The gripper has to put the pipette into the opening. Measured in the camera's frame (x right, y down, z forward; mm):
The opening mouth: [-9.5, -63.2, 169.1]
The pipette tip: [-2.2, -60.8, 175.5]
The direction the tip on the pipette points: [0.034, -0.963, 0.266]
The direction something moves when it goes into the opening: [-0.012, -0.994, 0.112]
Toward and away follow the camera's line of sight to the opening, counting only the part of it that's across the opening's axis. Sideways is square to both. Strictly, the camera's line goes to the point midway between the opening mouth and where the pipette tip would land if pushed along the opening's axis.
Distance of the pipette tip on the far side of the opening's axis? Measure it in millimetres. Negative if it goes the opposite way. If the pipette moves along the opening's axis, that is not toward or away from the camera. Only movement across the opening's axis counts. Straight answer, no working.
6.4
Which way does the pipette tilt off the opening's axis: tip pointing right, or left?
right
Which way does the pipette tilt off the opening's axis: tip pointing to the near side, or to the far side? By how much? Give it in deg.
9 degrees to the far side
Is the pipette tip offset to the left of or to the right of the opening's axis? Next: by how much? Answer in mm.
7.4 mm right
